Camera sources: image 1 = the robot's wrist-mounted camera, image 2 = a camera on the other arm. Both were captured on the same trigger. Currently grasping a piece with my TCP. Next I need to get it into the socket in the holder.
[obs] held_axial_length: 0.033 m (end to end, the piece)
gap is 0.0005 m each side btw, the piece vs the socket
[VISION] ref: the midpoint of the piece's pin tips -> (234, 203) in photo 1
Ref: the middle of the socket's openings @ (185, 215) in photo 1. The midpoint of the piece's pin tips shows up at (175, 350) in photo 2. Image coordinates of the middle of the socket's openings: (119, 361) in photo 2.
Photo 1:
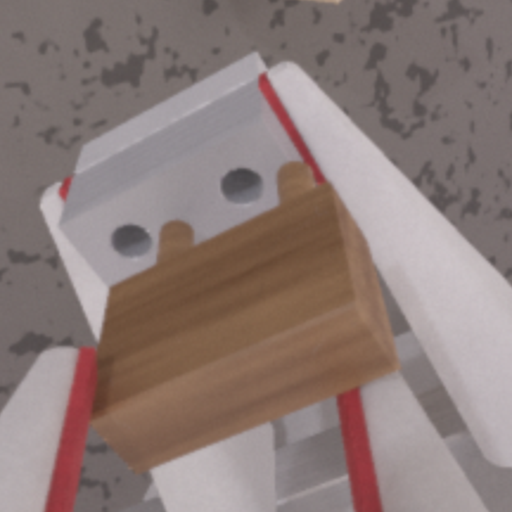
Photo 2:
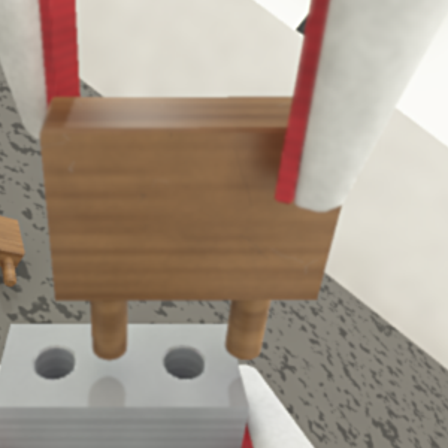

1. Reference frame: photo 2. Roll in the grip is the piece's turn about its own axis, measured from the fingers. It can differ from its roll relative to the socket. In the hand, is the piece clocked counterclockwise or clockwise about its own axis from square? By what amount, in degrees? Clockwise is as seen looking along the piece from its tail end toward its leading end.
counterclockwise, 31 degrees
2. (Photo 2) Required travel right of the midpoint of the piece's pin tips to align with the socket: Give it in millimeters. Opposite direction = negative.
-7.5
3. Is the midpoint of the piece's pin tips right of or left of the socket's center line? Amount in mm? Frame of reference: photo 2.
right, 7.5 mm
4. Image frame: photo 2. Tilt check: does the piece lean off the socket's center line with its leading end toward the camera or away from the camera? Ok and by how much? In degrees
0 degrees
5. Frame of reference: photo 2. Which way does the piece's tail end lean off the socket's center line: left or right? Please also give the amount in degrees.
0 degrees
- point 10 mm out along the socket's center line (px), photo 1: (181, 260)
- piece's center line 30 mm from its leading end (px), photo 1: (237, 373)
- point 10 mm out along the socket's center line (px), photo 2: (119, 305)
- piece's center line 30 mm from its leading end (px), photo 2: (192, 139)
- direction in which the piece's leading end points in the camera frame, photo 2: [0.00, 0.84, 0.54]
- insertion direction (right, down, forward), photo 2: [0.00, 0.85, 0.53]
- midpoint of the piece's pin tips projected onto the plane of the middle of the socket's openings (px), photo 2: (174, 363)
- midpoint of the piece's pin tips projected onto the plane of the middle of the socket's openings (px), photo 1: (234, 193)
